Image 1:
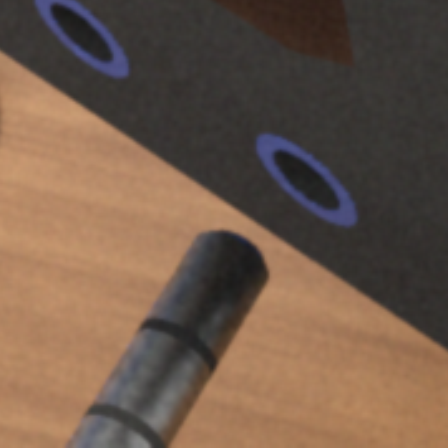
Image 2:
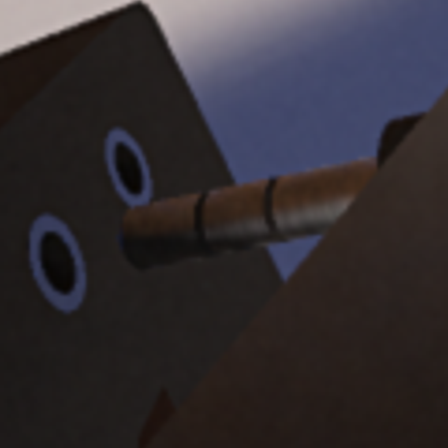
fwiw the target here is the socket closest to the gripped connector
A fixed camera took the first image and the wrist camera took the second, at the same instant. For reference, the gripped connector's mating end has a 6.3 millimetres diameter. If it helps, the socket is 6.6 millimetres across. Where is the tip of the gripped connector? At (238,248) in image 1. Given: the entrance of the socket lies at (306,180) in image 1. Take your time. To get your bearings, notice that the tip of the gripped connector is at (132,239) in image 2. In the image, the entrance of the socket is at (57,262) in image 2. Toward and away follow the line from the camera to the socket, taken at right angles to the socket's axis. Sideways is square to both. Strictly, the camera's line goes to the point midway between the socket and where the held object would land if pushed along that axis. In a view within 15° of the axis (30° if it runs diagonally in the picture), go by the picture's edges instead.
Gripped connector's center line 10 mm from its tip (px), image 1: (172,357)
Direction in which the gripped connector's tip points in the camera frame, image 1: [0.41, -0.66, 0.63]
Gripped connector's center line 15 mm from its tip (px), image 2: (266,212)
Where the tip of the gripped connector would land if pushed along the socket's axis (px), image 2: (61,266)
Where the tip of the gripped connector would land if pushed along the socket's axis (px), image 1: (302,174)
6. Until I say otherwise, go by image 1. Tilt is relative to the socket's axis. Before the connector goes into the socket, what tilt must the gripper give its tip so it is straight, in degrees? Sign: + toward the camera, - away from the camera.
+9°
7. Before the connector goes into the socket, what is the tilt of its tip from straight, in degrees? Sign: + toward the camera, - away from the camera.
-9°
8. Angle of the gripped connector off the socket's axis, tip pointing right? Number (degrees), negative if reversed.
-9
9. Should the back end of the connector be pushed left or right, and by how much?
Left, 9°
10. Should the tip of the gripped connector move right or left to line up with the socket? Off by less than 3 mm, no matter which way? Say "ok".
ok
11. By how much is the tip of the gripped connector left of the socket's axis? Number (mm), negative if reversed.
0.5
